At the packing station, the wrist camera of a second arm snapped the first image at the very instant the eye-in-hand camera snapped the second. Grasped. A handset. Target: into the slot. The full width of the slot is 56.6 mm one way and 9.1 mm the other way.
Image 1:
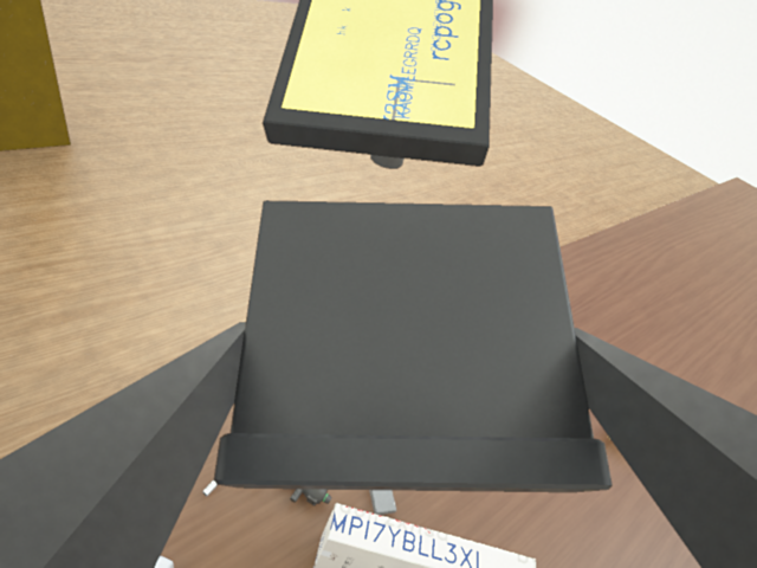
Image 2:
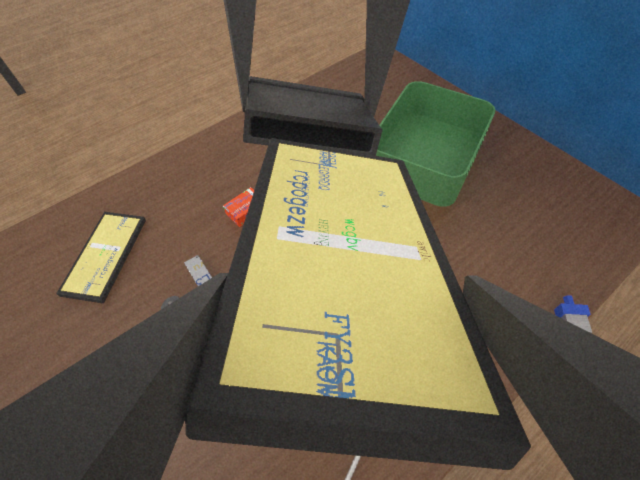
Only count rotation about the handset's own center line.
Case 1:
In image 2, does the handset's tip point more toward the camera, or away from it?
Away
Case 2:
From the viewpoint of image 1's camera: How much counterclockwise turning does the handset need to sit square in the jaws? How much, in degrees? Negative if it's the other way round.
-9
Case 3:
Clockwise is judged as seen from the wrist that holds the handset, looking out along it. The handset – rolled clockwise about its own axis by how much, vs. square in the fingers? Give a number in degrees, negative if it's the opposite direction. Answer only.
9
